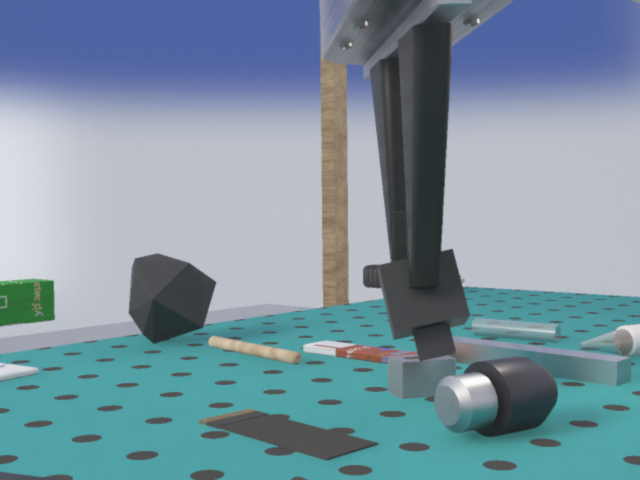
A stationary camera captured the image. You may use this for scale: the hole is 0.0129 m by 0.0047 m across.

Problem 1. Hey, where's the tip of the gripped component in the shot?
[437, 356]

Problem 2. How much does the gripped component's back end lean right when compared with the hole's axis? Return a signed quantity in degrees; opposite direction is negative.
-13.4

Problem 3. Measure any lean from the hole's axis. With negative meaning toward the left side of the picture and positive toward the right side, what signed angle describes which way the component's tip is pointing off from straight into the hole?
+13.4°

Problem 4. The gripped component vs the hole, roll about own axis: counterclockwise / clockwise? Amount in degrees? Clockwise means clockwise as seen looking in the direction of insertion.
19.6 degrees clockwise

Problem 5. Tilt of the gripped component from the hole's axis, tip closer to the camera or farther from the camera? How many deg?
16.5 degrees closer

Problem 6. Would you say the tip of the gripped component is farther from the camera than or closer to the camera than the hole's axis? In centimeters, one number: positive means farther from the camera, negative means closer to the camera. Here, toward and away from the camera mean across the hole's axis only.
-1.50

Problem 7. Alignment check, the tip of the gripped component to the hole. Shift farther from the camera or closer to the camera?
farther

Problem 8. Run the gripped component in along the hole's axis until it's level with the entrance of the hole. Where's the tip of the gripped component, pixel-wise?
[437, 365]

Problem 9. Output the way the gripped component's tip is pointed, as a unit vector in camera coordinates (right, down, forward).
[0.20, 0.94, -0.27]

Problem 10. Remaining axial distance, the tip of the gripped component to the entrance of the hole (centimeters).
0.29 cm

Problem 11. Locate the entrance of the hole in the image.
[421, 357]
